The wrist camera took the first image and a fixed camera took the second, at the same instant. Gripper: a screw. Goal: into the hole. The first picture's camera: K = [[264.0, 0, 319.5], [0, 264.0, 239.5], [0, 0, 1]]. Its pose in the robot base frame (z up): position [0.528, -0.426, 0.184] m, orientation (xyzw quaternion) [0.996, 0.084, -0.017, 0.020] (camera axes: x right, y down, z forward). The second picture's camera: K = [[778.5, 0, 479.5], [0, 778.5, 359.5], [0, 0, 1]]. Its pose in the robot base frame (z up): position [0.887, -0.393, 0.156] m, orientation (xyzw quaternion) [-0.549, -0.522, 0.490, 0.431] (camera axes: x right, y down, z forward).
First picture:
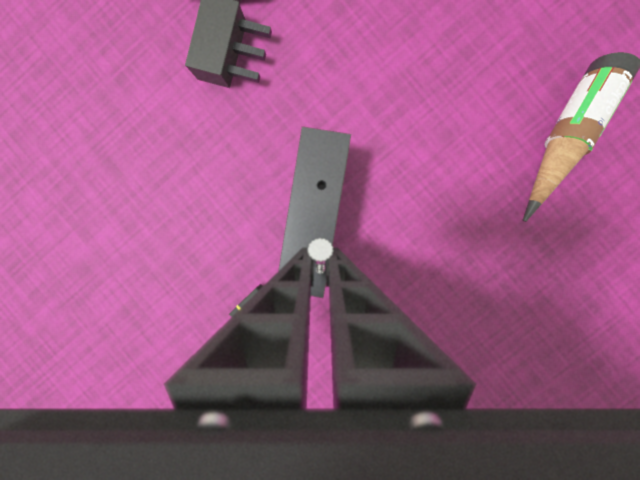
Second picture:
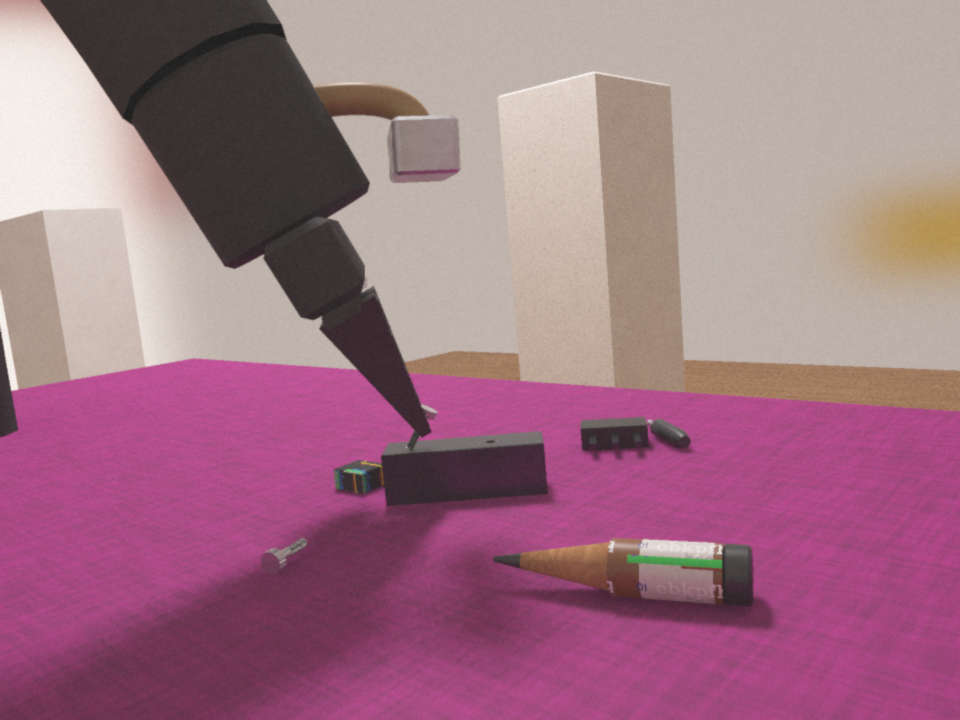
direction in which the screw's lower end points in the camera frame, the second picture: [-0.42, 0.90, 0.10]
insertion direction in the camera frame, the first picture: [0.04, -0.04, 1.00]
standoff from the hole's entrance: 1.0 mm
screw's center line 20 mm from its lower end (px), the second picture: (426, 411)
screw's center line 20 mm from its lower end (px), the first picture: (320, 251)
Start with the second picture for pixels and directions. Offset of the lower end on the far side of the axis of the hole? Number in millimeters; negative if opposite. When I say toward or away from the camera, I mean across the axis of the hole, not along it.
-2.5
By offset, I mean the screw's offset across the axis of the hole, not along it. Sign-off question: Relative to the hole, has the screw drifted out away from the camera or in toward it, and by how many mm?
In toward the camera, 2.5 mm
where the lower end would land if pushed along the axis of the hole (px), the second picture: (409, 451)
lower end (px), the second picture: (409, 449)
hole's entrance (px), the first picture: (321, 185)
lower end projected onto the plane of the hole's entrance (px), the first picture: (320, 269)
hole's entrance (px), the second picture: (490, 441)
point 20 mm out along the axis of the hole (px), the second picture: (487, 401)
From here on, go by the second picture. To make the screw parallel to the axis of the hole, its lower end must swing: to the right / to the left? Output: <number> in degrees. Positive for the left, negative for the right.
-29.7
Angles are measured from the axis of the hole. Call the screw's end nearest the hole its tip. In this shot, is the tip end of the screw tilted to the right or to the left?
It's tilted to the left.
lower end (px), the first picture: (320, 269)
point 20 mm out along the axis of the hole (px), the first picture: (320, 176)
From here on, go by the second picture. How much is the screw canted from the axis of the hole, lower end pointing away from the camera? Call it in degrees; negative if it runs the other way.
-0.4
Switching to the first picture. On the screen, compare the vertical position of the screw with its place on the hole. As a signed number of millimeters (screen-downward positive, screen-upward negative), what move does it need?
-39.1 mm
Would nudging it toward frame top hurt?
No
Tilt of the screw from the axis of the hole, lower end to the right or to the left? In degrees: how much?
left, 1.9°
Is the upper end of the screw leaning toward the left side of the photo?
No
